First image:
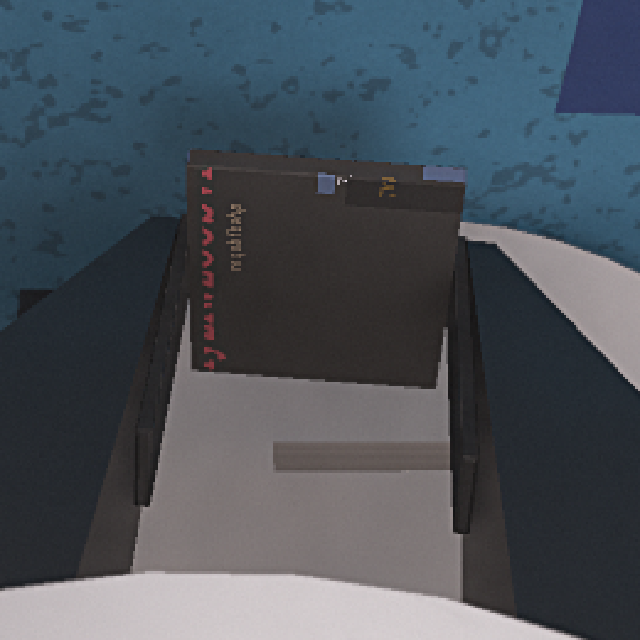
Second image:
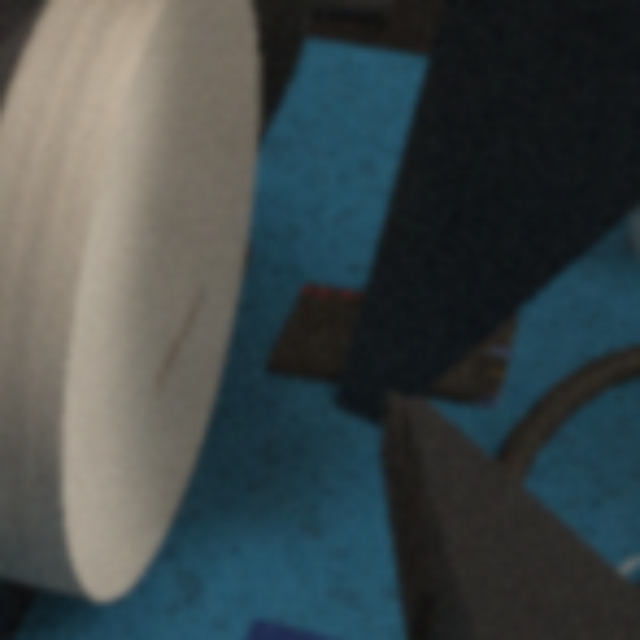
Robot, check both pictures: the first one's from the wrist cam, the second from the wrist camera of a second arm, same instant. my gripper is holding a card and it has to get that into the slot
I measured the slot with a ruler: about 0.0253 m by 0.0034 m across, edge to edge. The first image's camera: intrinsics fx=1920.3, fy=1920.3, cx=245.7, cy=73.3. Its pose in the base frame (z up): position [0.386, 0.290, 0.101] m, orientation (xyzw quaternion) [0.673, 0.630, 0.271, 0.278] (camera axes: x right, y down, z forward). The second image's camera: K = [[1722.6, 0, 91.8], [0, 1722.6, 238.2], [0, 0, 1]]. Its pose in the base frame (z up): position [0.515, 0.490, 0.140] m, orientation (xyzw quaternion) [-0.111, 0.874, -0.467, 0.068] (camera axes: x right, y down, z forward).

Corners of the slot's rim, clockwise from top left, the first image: (273, 442), (517, 442), (521, 470), (274, 470)
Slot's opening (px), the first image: (396, 456)
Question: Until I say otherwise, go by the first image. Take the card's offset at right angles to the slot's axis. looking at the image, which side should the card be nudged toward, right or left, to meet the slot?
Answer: right
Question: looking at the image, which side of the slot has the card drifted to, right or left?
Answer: left
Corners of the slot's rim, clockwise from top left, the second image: (206, 280), (205, 299), (153, 401), (154, 381)
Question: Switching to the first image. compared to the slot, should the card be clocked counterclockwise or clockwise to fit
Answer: counterclockwise
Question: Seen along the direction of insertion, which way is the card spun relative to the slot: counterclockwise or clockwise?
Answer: It's spun clockwise.
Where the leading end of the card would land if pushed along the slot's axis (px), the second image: (199, 309)
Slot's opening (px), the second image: (181, 338)
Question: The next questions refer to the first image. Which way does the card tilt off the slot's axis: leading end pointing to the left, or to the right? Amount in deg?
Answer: 0°
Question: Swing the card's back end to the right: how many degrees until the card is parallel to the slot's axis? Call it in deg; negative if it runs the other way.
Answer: 0
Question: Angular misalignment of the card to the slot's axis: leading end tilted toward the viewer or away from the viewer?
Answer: Away
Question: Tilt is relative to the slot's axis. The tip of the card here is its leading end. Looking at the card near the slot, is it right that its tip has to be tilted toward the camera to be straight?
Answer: Yes
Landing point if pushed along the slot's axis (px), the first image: (307, 446)
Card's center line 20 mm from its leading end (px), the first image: (320, 250)
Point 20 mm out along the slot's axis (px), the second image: (318, 365)
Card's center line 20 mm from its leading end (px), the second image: (423, 346)
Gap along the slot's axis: 13.1 mm
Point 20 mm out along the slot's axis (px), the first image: (412, 339)
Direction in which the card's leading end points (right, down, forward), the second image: [-0.95, -0.13, 0.30]
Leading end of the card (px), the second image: (285, 326)
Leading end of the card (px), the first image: (313, 372)
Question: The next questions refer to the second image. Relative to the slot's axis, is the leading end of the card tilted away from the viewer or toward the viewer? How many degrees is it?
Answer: 1° away
